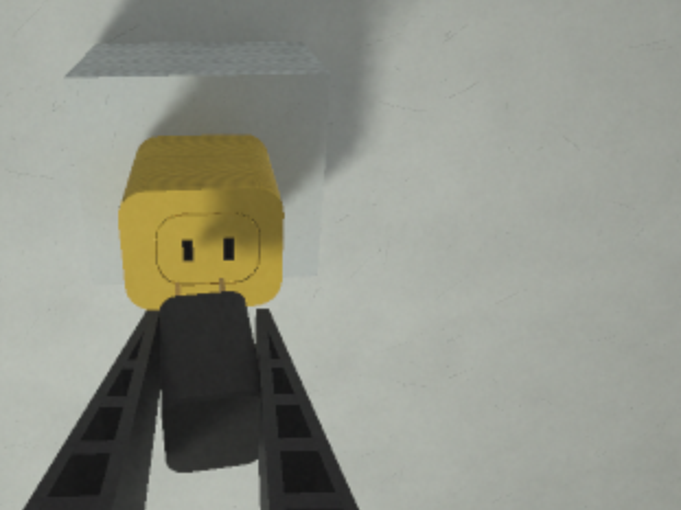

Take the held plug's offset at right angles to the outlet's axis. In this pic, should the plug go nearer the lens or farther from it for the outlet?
Nearer
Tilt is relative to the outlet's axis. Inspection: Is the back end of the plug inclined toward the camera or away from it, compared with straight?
The back end is inclined 5° away from the camera.
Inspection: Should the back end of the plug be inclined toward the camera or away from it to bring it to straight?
The back end should be inclined 5° toward the camera.
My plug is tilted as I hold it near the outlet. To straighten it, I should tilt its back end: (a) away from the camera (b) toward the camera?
b
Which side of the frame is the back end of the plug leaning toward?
Right
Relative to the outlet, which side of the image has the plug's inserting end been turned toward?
Left
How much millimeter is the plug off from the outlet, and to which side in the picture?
2.7 mm to the left
